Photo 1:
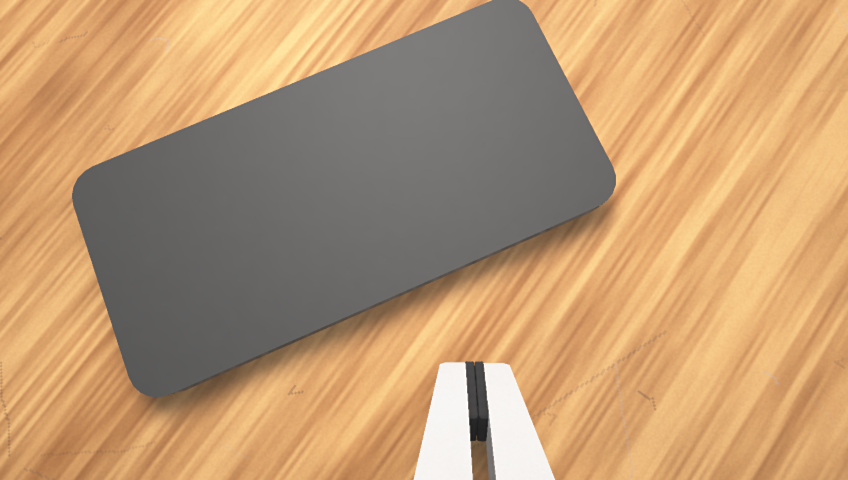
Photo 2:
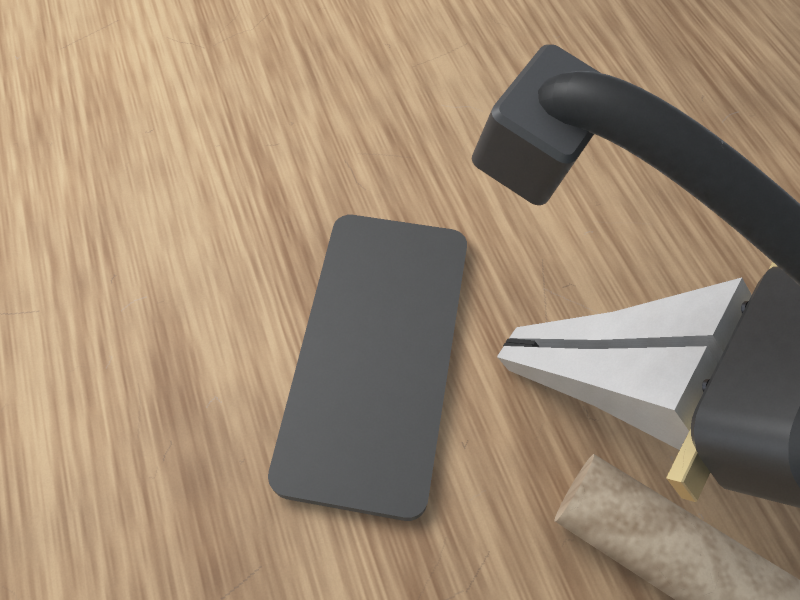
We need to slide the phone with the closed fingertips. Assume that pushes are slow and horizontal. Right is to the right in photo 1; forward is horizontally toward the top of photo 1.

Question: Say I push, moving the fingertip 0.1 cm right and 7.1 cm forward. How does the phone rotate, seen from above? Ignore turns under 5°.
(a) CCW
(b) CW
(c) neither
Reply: a

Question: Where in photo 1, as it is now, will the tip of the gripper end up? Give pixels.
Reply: (471, 129)

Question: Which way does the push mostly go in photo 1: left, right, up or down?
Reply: up

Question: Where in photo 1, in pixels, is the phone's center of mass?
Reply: (343, 189)

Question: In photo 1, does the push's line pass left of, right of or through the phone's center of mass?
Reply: Right of it

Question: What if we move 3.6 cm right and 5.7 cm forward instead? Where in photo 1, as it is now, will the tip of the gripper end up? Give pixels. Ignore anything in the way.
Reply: (592, 171)

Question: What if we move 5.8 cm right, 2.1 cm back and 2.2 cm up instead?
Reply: (742, 477)

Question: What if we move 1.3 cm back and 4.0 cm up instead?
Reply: (489, 459)
